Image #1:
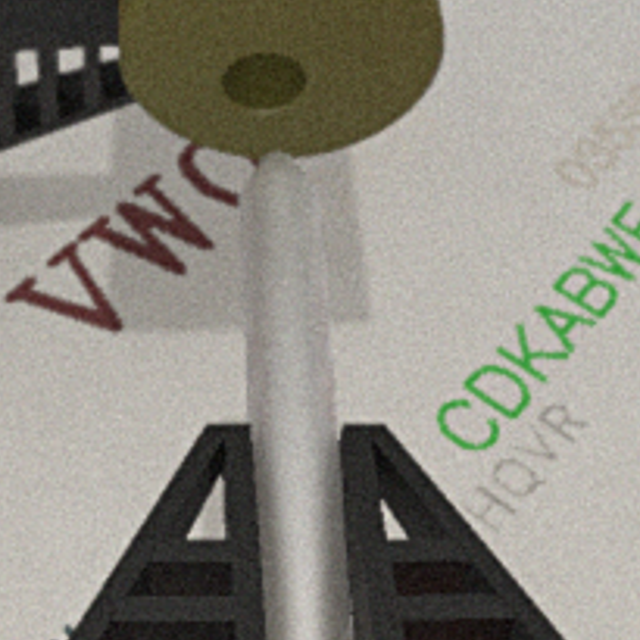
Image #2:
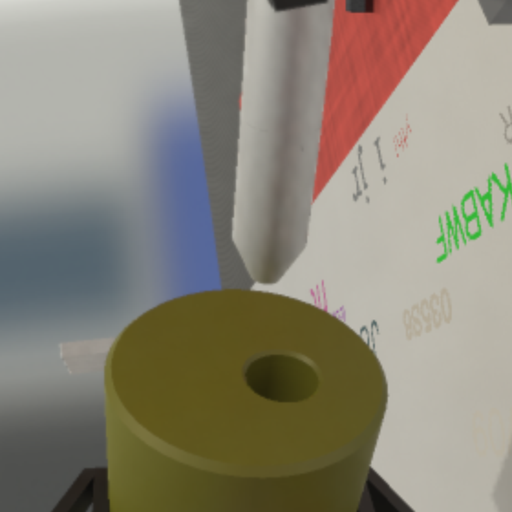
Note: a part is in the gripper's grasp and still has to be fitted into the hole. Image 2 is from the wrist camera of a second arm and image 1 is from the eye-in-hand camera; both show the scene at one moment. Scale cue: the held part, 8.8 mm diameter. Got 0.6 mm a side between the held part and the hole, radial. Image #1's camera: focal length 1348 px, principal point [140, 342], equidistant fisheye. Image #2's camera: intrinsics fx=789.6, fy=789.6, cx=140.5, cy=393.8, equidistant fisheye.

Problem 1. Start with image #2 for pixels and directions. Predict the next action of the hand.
Move the part 3.8 mm right. Then guide it straight in.
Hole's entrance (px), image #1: [264, 84]
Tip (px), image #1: [276, 162]
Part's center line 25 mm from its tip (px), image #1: [288, 355]
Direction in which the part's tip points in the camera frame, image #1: [0.01, -0.84, 0.54]
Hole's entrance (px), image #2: [282, 374]
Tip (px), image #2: [265, 276]
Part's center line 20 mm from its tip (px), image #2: [280, 122]
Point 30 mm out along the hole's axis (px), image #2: [310, 168]
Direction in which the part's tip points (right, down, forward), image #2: [0.00, 0.75, 0.66]
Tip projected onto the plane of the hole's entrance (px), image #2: [254, 373]
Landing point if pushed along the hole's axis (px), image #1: [269, 62]
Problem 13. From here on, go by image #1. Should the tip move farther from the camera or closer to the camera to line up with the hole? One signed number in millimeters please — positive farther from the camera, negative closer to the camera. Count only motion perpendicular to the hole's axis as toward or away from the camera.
3.7
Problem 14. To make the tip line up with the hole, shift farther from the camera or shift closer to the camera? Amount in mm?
3.7 mm farther
